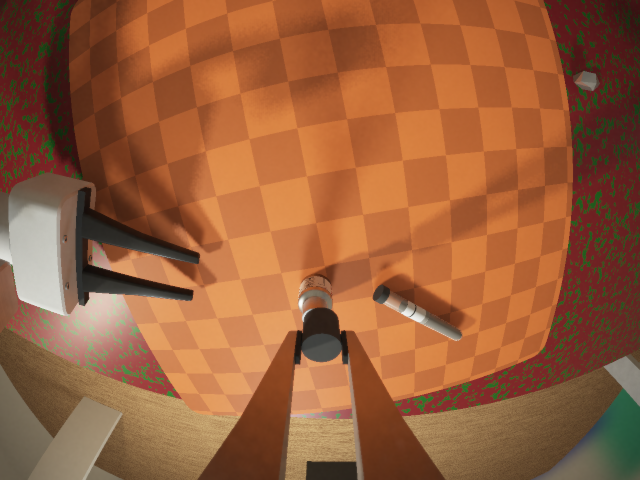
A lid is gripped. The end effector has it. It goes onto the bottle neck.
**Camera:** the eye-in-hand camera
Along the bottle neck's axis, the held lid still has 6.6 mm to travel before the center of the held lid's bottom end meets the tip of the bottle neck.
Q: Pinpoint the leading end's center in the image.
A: (321, 321)

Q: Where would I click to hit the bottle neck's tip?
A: (314, 319)

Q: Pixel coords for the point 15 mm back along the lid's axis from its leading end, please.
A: (321, 339)

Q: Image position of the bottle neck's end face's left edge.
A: (301, 318)

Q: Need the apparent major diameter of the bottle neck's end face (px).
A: 26

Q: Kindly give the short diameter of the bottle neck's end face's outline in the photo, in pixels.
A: 21

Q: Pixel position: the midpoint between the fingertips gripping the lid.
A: (321, 334)

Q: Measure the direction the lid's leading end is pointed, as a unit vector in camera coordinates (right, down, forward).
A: [-0.01, -0.35, 0.94]

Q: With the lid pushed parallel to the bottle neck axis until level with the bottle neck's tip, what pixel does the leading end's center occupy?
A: (321, 314)

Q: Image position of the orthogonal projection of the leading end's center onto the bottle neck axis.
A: (314, 326)

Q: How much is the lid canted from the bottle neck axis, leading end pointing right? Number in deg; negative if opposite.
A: -1

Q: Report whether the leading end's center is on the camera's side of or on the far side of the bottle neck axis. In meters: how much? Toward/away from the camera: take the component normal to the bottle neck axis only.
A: 0.003 m to the camera's side

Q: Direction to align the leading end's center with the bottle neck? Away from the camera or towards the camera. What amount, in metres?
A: 0.003 m away

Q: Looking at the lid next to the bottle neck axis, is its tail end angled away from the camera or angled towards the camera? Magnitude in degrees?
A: 2° away
